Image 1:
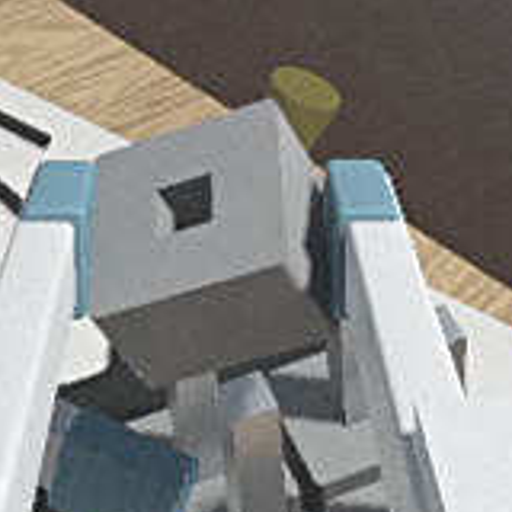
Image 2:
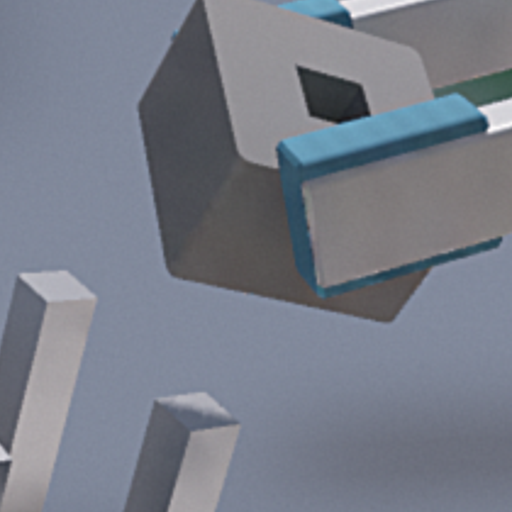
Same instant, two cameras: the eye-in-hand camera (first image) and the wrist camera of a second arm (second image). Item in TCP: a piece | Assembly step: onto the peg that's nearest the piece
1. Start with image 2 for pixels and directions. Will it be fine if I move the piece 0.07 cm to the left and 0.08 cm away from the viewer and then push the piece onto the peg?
Not yet. That move goes the wrong way. Tilt the piece's tail end 13° to the left and 16° away from the viewer, pivoting on its leading end. Roll it 21° anticlockwise, as seen from its tail end. Move the piece 0.07 cm to the left and 0.08 cm toward the viewer. Then push it straight on.

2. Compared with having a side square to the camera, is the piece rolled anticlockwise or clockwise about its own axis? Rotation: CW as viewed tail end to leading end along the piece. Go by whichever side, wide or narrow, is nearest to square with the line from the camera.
anticlockwise
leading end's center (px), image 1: [236, 279]
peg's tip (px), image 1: [245, 396]
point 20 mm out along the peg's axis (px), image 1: [235, 296]
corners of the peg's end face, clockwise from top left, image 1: [213, 386], [259, 370], [278, 406], [232, 423]
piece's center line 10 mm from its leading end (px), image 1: [205, 235]
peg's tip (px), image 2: [198, 411]
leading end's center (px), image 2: [263, 212]
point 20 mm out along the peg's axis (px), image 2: [245, 248]
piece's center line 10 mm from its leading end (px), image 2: [307, 145]
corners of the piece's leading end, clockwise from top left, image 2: [134, 100], [346, 156], [394, 327], [166, 278]
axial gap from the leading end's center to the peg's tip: 2.41 cm
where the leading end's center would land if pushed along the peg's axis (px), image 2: [205, 410]
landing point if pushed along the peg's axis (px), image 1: [249, 401]

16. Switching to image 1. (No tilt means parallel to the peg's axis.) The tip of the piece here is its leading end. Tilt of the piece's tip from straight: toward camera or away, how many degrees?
Away, 5°

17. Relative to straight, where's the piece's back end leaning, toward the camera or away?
It's leaning toward the camera.
